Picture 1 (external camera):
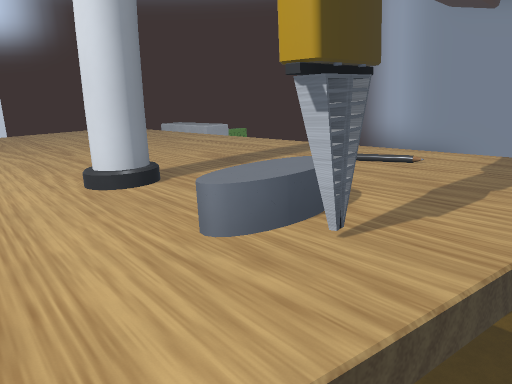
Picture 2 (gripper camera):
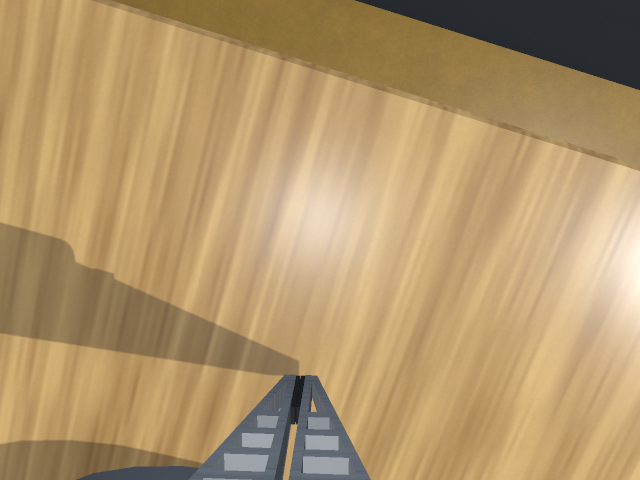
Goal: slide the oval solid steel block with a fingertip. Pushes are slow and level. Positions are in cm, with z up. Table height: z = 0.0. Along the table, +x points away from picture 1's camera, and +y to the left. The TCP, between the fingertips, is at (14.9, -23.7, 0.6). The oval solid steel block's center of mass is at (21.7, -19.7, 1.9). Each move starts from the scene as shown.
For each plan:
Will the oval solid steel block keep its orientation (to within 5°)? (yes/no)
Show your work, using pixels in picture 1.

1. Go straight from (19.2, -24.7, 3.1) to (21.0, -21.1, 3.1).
Center of mass: (271, 190)
Path: (338, 179) to (288, 177)
The line of the push goes through the center of mass.
That leaves almost no lever to turn it.
Answer: yes

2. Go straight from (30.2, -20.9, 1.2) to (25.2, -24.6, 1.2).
Center of mass: (271, 190)
Path: (280, 178) to (324, 187)
Looking along the push, its line passes 6.0 cm left of the center of mass.
Pushing on the left turns it clockwise.
Answer: no

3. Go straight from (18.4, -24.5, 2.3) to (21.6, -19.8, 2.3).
Center of mass: (271, 190)
Path: (338, 192) to (272, 186)
The line of the push goes through the center of mass.
That leaves almost no lever to turn it.
Answer: yes
